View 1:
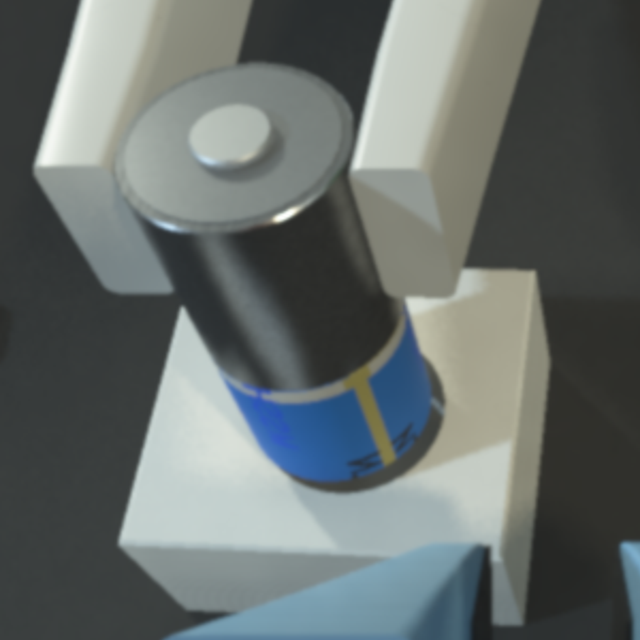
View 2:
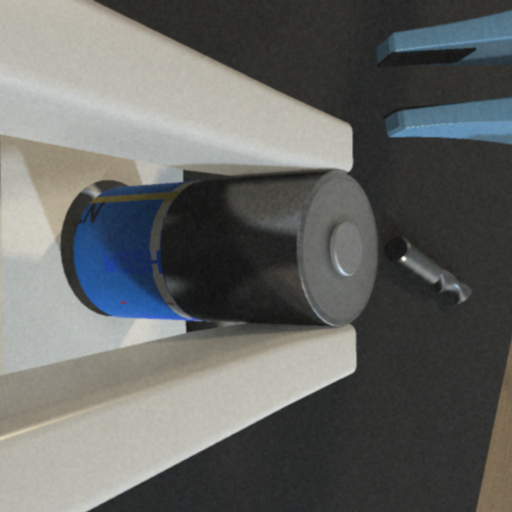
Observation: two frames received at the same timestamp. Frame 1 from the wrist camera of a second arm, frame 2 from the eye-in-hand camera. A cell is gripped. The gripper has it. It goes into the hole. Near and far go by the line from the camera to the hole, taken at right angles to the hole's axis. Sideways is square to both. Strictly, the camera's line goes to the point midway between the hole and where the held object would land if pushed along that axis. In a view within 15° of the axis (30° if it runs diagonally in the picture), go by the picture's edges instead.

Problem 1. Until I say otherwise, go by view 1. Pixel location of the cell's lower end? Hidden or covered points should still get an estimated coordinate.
(342, 405)
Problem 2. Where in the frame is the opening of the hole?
(353, 410)
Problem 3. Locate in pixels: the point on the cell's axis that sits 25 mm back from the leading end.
(295, 292)
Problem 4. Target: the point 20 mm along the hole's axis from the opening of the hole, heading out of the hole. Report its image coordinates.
(317, 334)
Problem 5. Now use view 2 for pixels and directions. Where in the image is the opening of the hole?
(113, 248)
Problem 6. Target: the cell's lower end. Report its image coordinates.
(126, 252)
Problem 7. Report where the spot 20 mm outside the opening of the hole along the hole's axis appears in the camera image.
(196, 245)
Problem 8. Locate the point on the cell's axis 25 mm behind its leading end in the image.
(225, 250)
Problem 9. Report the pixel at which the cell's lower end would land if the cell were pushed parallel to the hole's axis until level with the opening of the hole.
(116, 252)
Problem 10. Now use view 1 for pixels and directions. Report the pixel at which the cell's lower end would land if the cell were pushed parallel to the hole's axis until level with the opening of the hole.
(346, 414)
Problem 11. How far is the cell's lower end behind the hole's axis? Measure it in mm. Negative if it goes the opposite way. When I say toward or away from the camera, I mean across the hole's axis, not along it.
-0.1
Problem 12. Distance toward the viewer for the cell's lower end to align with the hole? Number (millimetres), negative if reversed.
-0.1
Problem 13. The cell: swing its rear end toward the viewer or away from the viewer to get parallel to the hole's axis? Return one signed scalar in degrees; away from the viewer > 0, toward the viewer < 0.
-4.2
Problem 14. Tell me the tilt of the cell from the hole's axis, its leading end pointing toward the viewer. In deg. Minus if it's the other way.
+4.2
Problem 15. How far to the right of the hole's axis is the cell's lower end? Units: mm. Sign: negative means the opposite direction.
-1.1
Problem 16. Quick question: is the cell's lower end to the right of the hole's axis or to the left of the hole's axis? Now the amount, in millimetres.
1.1 mm left
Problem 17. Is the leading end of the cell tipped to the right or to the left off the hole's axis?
Left
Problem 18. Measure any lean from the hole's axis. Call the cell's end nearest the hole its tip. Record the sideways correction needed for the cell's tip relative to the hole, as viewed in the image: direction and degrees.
Right, 2.1°
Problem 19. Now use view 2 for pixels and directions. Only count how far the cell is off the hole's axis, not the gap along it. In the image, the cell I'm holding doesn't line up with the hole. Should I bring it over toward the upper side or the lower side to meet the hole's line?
upper
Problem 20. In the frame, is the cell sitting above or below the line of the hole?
Below
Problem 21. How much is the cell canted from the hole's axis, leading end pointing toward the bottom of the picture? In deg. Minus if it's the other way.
-0.3
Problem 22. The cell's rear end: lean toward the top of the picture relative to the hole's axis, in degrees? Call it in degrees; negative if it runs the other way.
-0.3
